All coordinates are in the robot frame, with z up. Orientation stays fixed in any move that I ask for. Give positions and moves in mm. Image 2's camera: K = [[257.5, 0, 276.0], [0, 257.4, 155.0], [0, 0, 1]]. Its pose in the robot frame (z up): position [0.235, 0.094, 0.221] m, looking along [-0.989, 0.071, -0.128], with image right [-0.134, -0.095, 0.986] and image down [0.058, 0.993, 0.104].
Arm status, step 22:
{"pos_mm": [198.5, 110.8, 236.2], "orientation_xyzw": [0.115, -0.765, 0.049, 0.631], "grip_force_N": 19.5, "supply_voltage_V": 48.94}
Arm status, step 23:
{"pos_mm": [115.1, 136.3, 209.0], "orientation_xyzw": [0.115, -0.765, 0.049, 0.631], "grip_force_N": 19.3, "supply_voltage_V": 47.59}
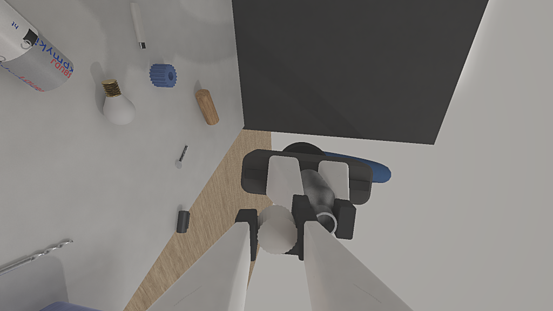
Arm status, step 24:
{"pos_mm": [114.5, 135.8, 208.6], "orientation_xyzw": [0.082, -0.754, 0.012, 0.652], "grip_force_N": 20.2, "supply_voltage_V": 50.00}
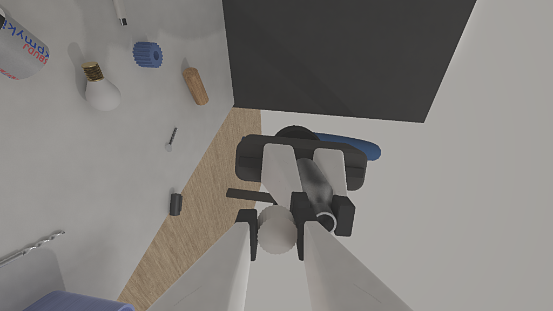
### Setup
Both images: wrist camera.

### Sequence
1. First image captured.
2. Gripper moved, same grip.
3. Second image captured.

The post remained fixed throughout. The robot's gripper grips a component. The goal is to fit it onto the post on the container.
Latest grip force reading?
20.2 N

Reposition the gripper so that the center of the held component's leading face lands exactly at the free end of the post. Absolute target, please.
[110.1, 134.8, 232.9]
